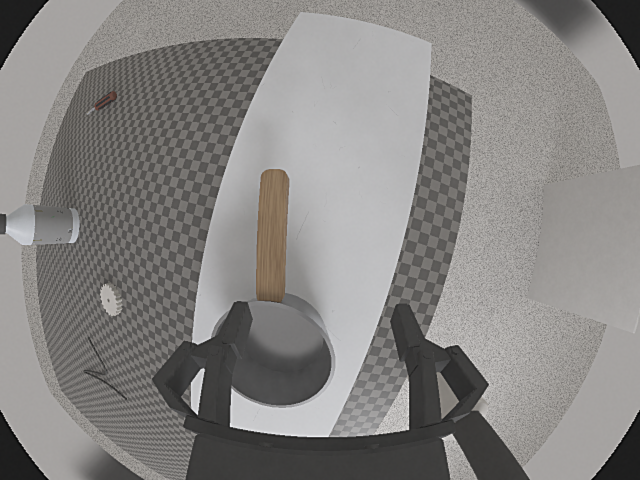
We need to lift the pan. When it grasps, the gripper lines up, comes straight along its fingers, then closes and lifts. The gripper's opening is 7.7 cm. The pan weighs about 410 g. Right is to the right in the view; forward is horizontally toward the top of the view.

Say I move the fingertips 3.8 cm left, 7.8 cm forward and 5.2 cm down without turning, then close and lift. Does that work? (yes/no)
no

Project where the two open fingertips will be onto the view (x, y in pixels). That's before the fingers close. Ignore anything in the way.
(225, 189) and (322, 186)

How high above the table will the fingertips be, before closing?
6.2 cm
